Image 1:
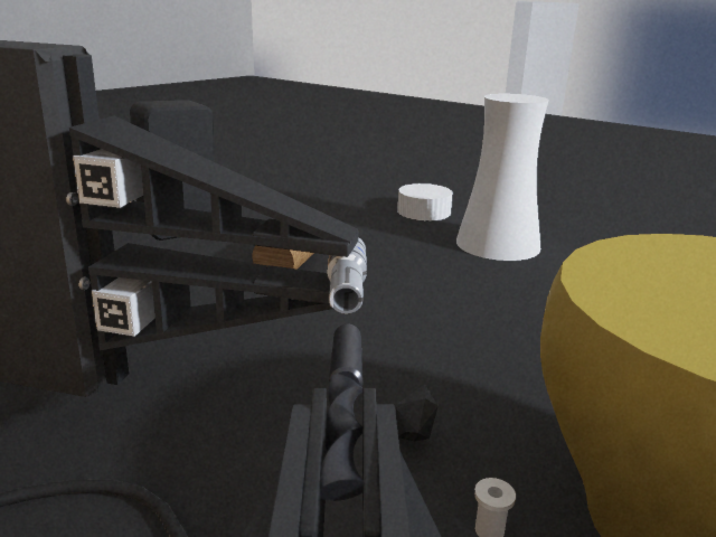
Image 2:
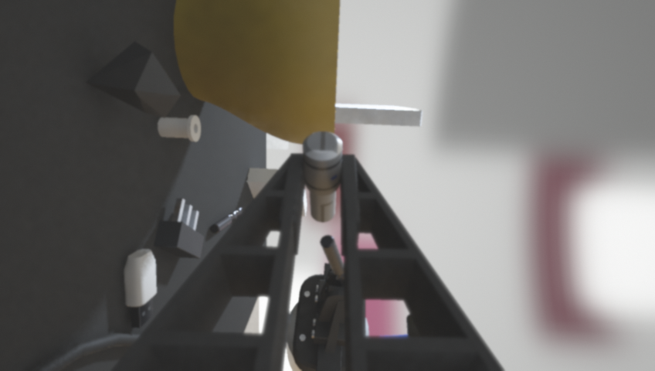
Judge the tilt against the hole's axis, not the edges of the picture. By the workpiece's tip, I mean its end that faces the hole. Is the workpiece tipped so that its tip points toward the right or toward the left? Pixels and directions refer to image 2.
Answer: Its tip points toward the left.
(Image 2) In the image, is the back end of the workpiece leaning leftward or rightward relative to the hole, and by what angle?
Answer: Rightward, 12°
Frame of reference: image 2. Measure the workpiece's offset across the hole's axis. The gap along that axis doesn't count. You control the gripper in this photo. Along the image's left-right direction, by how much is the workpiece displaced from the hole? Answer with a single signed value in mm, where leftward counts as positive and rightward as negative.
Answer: -2.0 mm
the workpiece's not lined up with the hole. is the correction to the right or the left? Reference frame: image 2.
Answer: to the left
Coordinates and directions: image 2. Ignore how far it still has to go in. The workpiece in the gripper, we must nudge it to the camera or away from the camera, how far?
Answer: To the camera, 0.7 mm.
